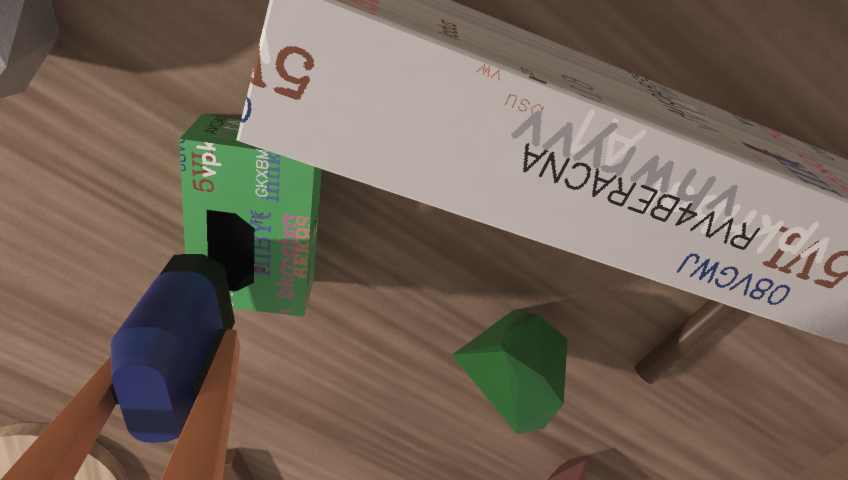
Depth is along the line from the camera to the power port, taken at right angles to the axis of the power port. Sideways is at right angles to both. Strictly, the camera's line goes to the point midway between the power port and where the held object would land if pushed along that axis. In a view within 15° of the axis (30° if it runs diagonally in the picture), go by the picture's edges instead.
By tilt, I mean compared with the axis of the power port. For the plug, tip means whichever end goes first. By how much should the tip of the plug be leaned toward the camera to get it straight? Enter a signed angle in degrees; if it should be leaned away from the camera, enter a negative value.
3°
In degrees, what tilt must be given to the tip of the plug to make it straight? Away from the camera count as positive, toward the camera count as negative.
-3°
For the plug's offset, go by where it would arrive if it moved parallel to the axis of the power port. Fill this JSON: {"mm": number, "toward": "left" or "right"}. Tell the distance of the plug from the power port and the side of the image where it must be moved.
{"mm": 1, "toward": "right"}
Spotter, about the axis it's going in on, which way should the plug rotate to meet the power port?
Clockwise
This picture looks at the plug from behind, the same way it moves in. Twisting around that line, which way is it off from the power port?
Counterclockwise.
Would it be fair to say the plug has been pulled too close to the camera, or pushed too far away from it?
pushed
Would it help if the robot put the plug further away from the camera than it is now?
No
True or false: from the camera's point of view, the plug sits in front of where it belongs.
False
